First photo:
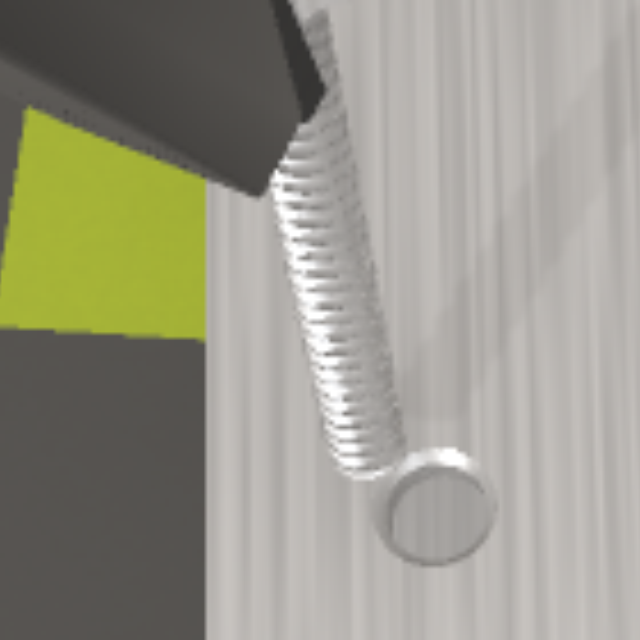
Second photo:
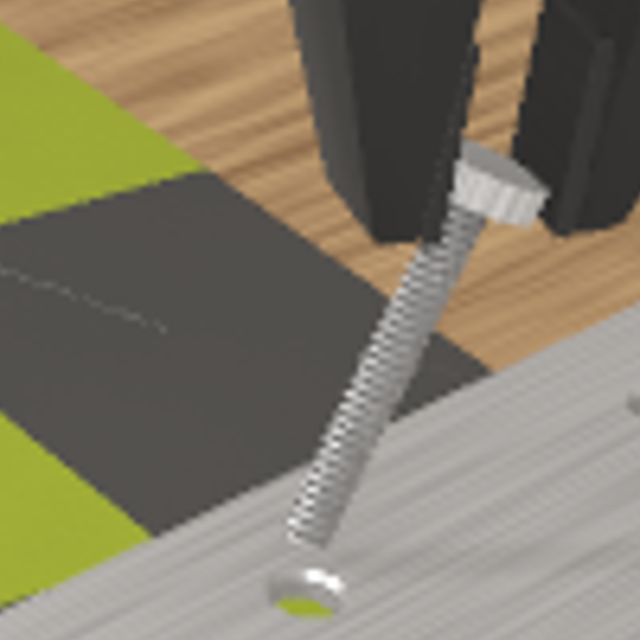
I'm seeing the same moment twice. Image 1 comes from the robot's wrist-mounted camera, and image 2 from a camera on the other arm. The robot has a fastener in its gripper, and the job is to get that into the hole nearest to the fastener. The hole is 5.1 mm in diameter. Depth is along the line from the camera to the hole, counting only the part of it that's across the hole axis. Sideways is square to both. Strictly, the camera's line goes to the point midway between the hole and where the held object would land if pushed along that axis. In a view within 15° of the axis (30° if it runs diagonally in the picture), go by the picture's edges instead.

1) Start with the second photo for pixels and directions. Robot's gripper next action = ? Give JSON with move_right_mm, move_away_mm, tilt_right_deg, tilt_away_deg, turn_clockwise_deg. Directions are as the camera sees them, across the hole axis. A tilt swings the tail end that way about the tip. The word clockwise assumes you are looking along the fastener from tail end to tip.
{"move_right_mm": 1.1, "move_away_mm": -3.4, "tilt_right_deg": -14, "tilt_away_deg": -16, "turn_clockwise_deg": 0}
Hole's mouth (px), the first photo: (434, 507)
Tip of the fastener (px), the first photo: (368, 453)
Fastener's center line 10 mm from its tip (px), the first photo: (337, 300)
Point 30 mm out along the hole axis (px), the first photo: (293, 216)
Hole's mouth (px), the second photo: (307, 593)
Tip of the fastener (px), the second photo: (303, 539)
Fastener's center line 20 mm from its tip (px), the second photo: (420, 298)
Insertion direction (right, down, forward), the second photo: [-0.16, 0.89, 0.44]
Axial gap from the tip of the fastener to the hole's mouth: 2 mm
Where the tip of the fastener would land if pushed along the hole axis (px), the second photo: (298, 564)
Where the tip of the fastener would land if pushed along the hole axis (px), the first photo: (377, 470)
